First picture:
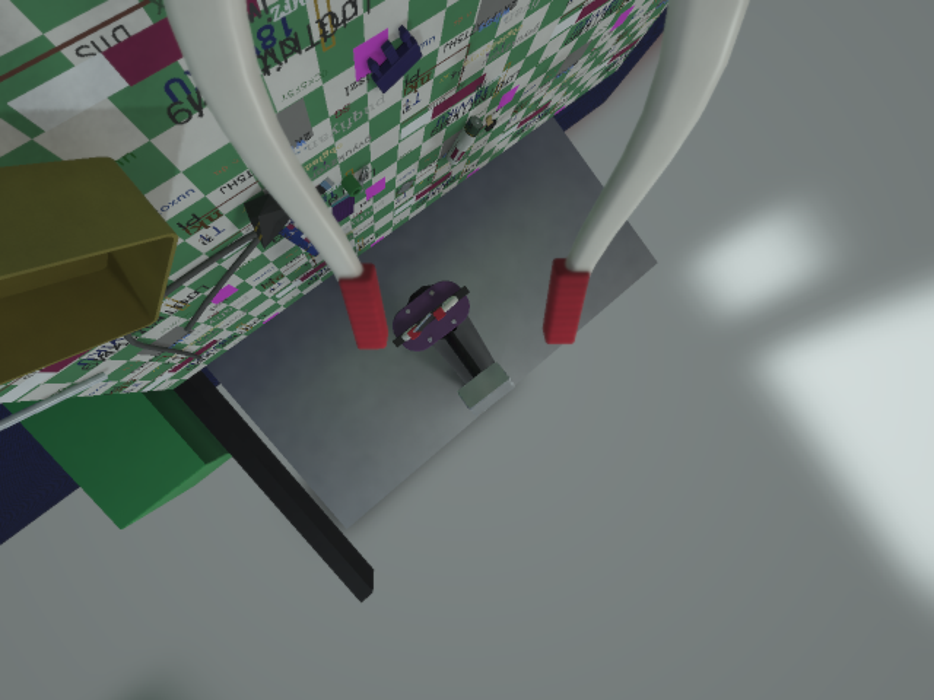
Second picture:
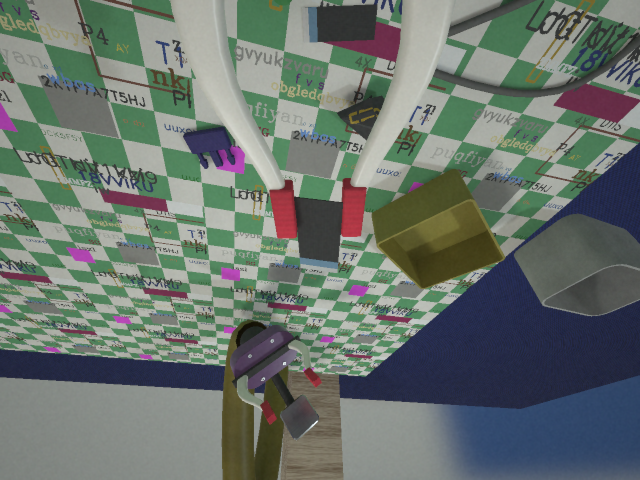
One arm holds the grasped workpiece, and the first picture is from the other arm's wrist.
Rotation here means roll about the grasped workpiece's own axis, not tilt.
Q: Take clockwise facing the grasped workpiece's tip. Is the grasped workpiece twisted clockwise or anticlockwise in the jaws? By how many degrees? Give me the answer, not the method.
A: anticlockwise, 11°
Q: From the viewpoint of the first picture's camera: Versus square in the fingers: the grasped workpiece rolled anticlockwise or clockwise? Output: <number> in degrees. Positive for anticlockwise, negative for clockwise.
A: 11
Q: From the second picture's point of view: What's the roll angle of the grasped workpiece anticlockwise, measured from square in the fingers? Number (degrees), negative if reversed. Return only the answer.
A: -11
